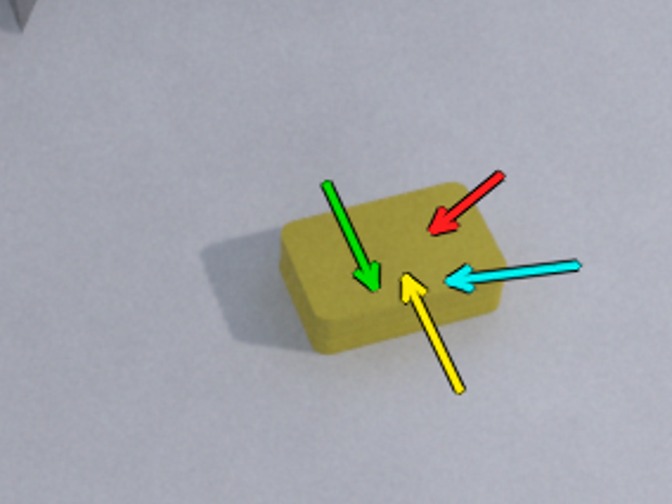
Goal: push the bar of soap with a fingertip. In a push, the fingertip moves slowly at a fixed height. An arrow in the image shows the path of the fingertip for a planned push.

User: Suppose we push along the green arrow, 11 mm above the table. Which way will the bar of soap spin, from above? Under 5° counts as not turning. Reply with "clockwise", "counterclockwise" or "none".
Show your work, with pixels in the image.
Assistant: The push goes from [326, 184] to [374, 286].
In the image, it goes mostly down.
The center of mass is at [390, 267].
The push's line passes left of the center of mass.
Pushing down, left of the center of mass, turns it counterclockwise.
Answer: counterclockwise
